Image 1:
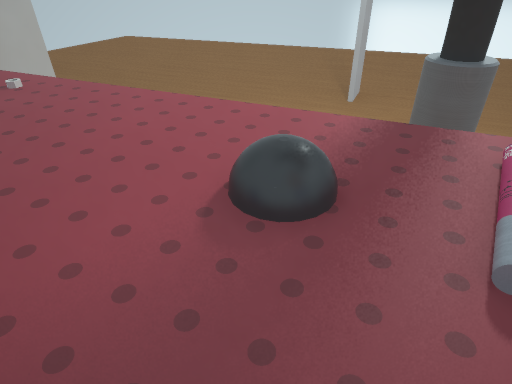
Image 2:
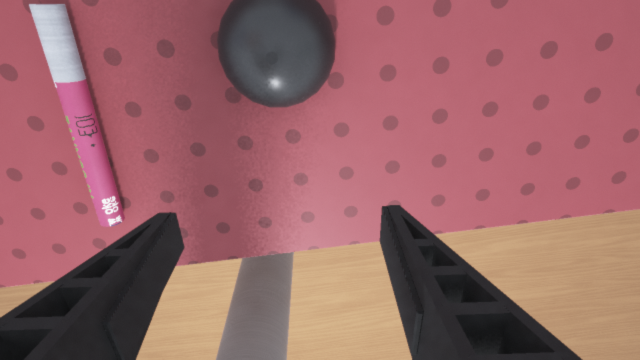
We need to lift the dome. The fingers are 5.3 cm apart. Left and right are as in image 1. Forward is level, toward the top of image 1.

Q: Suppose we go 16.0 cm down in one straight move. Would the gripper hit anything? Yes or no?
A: Yes
